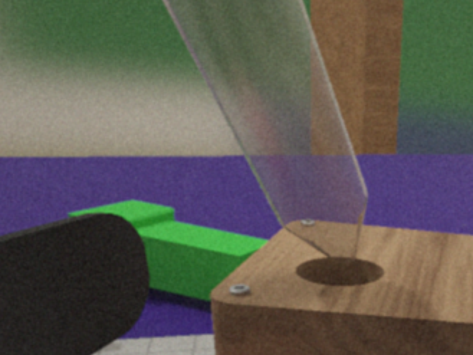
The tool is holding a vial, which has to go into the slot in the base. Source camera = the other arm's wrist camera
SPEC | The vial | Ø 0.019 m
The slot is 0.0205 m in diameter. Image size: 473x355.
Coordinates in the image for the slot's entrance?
[340, 270]

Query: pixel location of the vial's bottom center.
[345, 257]

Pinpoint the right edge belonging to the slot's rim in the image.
[384, 271]

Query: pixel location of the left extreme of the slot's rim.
[295, 269]

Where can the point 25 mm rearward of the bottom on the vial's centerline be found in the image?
[310, 174]

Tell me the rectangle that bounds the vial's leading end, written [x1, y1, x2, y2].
[335, 250, 355, 265]

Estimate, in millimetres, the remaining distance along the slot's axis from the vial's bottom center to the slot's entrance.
4 mm

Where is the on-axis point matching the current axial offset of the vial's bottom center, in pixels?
[341, 255]

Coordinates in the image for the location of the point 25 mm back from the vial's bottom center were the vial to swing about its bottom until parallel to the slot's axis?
[347, 148]

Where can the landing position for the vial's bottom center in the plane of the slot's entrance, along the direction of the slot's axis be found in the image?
[345, 272]

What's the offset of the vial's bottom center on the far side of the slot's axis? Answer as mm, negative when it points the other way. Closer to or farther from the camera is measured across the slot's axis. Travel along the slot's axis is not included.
-1

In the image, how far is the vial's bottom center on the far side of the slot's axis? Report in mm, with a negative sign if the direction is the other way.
-1

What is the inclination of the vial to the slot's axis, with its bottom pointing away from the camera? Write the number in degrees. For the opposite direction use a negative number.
28

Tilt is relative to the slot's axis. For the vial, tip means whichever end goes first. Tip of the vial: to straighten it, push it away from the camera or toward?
Toward

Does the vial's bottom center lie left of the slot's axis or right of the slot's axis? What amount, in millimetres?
1 mm right

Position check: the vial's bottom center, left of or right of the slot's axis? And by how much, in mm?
1 mm right

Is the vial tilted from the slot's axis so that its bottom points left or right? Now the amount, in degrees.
17 degrees right

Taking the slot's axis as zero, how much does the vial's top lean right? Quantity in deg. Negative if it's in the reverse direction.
-17
